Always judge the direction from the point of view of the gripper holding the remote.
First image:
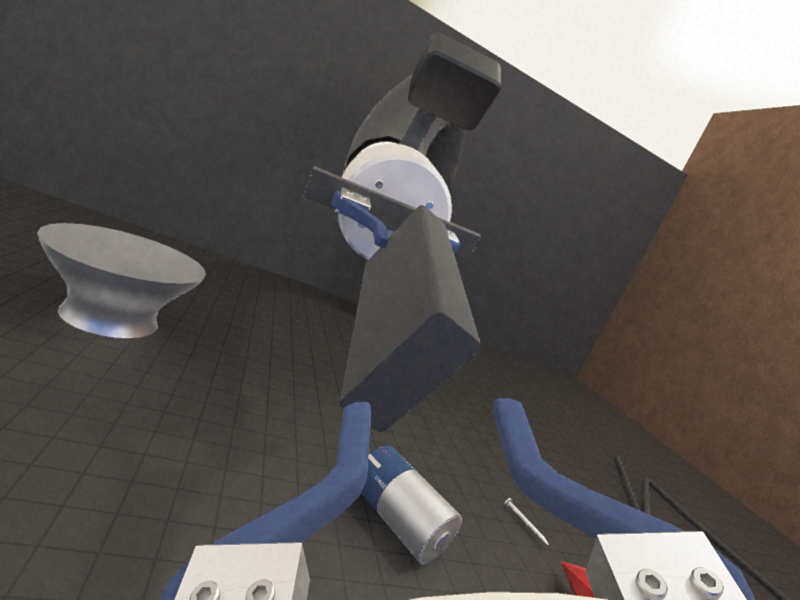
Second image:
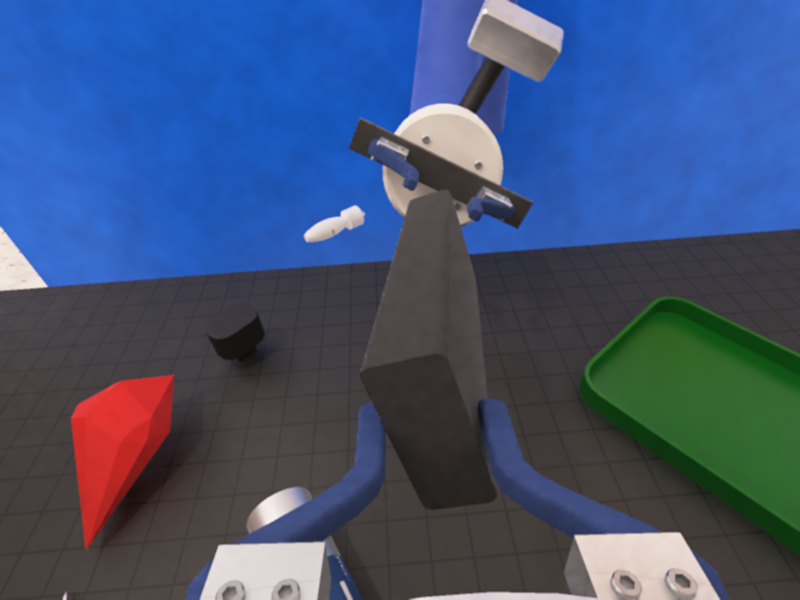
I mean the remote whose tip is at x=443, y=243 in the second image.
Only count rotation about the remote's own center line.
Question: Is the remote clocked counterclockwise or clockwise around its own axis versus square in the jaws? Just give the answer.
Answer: Counterclockwise
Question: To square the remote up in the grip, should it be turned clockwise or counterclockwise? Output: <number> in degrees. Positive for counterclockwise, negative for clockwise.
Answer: -18.1
